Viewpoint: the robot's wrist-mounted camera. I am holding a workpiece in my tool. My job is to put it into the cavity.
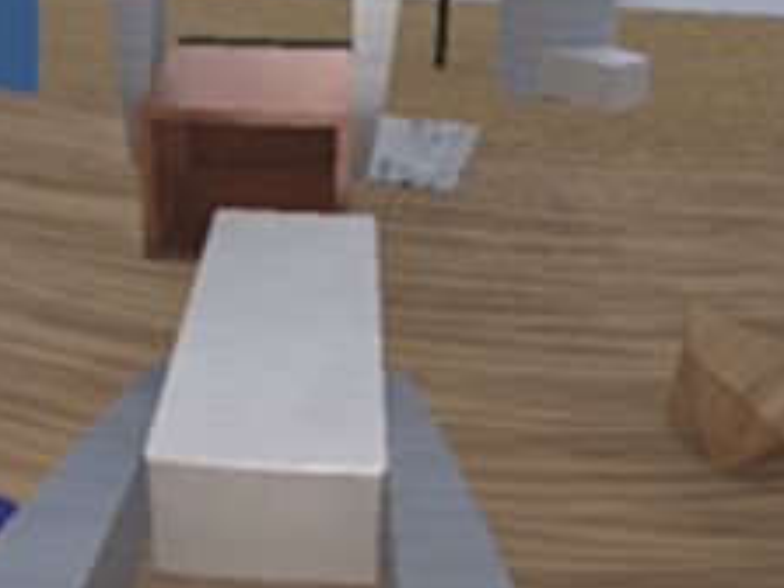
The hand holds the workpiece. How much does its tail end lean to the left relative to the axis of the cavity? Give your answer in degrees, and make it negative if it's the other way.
0
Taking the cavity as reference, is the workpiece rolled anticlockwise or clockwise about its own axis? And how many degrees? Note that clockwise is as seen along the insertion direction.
1° clockwise
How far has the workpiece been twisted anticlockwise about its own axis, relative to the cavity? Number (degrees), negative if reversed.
-1
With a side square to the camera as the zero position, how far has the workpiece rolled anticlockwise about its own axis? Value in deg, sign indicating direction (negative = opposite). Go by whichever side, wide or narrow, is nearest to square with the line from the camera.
5
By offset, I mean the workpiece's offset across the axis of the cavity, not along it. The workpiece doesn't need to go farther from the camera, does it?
No, it doesn't.
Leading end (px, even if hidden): [294, 263]
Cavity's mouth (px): [243, 190]
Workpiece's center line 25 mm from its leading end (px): [288, 323]
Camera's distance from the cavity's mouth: 21.6 cm
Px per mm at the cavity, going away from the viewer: 4.0
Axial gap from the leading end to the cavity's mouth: 4.9 mm
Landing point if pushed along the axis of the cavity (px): [296, 252]
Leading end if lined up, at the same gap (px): [241, 200]
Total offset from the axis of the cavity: 19.3 mm
